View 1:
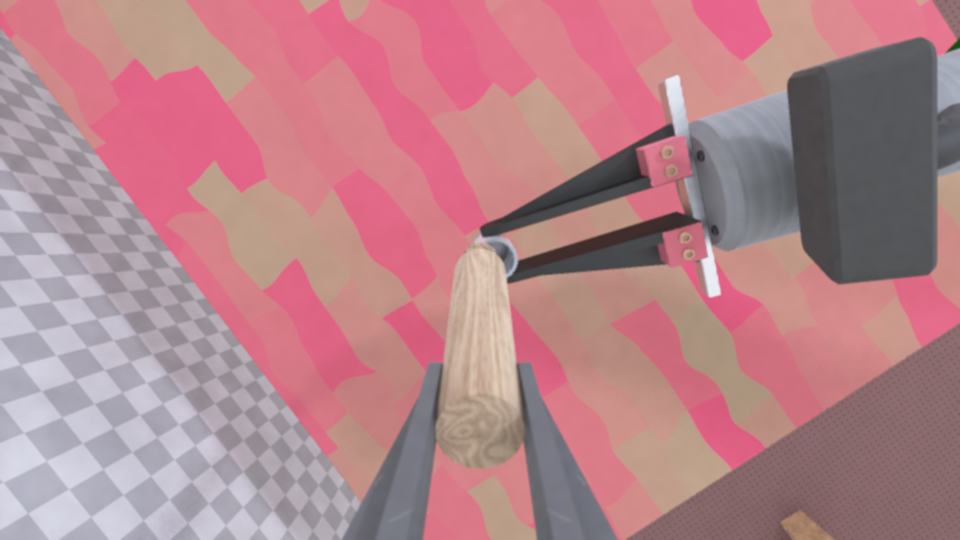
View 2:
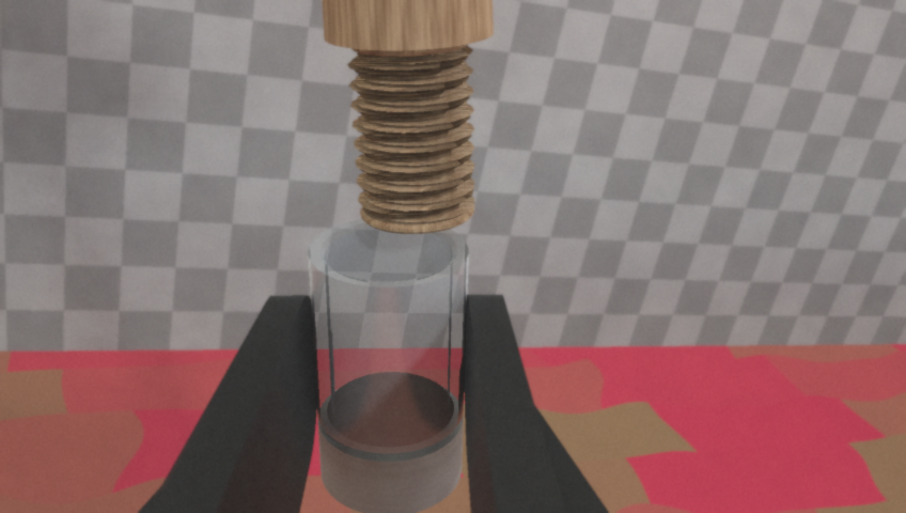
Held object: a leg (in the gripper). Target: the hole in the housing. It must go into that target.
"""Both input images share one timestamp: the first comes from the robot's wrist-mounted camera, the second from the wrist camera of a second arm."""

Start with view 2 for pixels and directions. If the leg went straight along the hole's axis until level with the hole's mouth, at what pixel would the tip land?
(417, 227)
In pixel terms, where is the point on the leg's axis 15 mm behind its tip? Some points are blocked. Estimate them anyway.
(412, 104)
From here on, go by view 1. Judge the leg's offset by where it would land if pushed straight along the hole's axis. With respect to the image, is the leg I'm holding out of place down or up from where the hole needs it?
up
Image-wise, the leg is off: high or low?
High
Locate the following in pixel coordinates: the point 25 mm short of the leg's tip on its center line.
(479, 274)
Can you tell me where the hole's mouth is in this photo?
(496, 259)
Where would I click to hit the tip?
(479, 258)
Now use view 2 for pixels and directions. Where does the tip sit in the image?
(417, 214)
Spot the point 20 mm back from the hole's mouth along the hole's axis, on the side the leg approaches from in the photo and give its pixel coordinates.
(386, 98)
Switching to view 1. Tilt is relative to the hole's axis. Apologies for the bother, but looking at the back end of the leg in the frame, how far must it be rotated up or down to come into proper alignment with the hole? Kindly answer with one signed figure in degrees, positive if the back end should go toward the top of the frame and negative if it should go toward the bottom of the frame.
+4°
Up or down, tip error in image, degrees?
Up 4°
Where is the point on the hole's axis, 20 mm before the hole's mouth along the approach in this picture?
(499, 269)
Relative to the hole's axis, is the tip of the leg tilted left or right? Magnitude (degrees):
2 degrees right
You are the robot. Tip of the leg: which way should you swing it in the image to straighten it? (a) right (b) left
b
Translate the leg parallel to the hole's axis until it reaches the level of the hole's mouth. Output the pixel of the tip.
(479, 257)
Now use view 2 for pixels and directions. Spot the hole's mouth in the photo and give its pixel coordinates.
(388, 249)
